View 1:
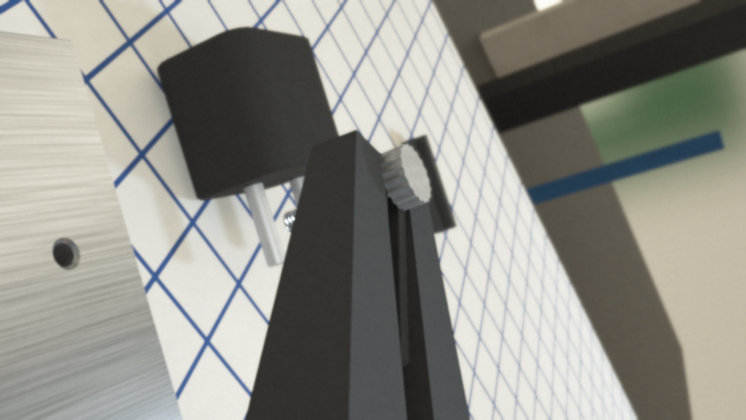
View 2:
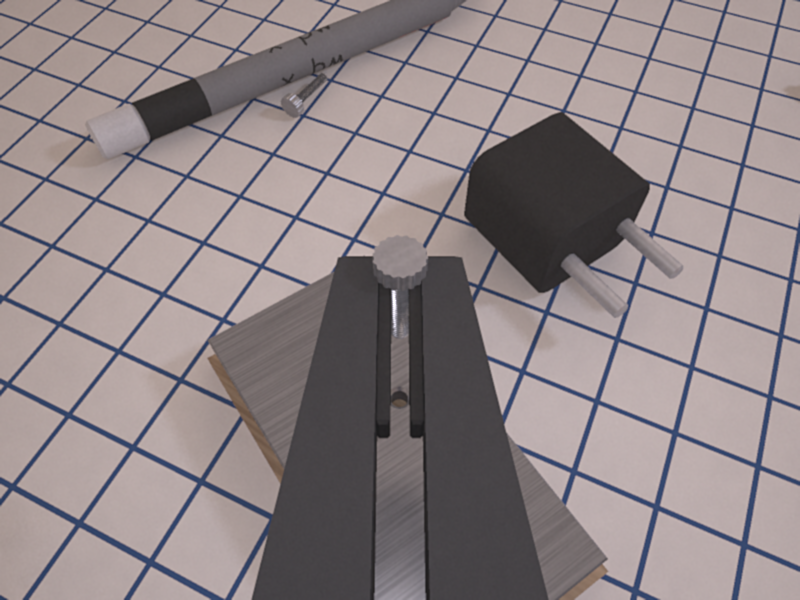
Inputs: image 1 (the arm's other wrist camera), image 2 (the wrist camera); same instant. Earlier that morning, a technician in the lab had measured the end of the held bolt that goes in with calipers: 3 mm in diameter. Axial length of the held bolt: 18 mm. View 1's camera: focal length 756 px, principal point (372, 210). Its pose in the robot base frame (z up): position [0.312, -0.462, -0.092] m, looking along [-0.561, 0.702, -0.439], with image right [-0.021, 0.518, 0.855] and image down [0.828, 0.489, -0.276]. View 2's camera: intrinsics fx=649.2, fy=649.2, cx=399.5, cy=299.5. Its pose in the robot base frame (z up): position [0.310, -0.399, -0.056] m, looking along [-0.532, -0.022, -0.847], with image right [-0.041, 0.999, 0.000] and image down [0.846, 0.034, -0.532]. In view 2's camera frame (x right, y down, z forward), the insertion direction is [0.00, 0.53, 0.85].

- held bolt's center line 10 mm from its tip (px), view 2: (400, 291)
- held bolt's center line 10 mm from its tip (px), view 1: (358, 195)
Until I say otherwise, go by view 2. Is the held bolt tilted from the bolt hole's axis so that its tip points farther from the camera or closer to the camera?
closer
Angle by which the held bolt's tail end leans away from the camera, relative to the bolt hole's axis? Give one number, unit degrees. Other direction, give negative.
4
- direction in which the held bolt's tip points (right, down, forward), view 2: [0.00, 0.59, 0.81]
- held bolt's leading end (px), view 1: (289, 223)
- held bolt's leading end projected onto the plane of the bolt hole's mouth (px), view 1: (55, 301)
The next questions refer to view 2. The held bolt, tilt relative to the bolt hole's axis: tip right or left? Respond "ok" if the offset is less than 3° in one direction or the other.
ok
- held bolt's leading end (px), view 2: (399, 331)
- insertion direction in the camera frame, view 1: [-0.86, 0.28, 0.44]
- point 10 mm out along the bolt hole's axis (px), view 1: (112, 236)
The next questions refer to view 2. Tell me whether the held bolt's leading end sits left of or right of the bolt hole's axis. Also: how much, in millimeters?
0.1 mm right
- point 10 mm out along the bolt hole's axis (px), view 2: (399, 377)
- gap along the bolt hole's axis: 43.1 mm
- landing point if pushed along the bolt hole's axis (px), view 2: (399, 433)
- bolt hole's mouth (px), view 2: (399, 397)
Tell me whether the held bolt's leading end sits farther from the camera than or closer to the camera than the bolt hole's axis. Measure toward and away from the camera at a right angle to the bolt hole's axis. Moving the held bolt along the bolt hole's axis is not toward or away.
closer
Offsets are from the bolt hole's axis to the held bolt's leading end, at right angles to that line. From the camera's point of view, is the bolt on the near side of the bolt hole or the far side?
The near side.
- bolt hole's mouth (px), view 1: (66, 253)
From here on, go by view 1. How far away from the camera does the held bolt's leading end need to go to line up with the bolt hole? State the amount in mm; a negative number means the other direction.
5.0
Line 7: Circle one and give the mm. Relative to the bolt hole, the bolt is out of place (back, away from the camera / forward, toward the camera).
Forward, toward the camera, 5.0 mm
